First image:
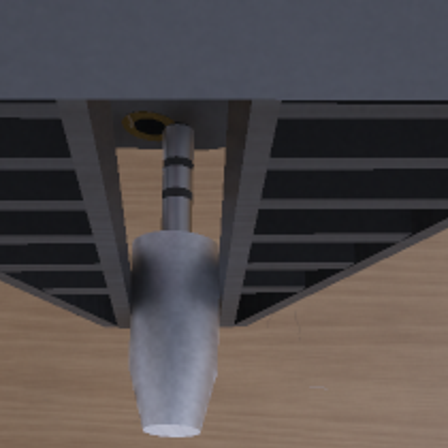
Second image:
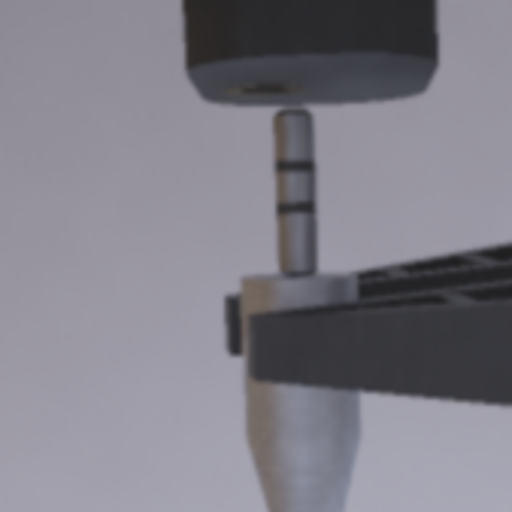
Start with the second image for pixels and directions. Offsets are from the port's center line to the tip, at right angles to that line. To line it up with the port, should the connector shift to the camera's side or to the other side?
the camera's side

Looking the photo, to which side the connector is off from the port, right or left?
Right

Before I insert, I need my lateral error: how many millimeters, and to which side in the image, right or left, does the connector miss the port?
2.3 mm, right

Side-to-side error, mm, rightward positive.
2.3 mm

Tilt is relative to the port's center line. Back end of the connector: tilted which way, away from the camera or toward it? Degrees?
Away from the camera, 4°
